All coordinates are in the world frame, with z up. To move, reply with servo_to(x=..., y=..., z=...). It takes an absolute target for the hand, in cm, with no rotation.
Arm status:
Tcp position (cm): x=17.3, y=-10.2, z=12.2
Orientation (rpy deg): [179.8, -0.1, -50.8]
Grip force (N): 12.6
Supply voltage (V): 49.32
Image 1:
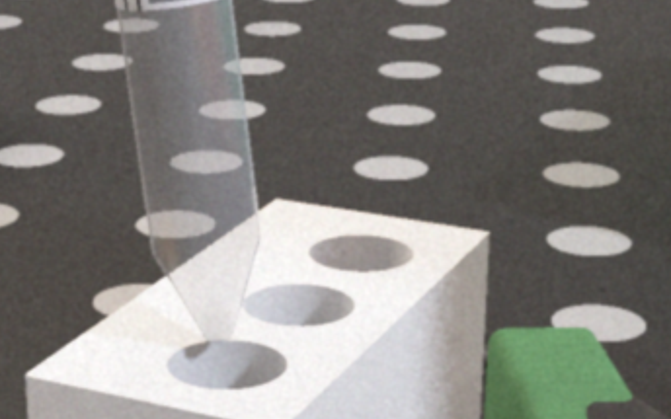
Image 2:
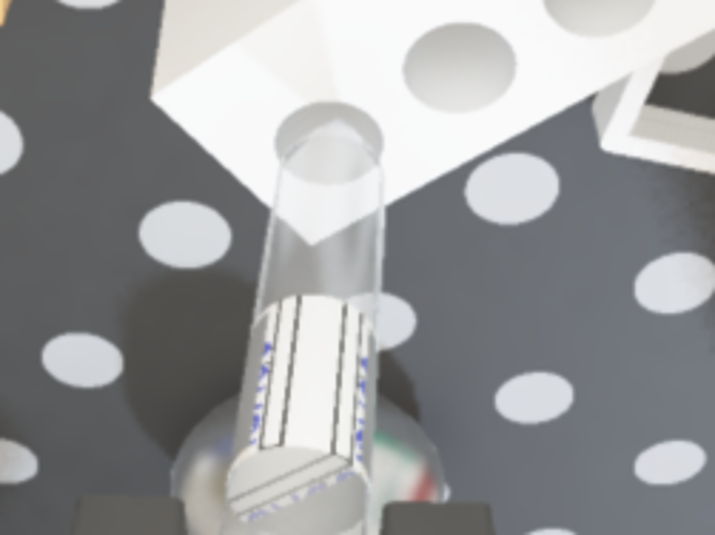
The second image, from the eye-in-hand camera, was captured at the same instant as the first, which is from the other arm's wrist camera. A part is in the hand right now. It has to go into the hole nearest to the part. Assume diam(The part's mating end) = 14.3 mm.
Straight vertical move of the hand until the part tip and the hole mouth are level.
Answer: servo_to(x=17.3, y=-10.2, z=12.0)
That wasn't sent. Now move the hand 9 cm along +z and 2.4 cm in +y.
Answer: servo_to(x=17.3, y=-7.8, z=21.2)
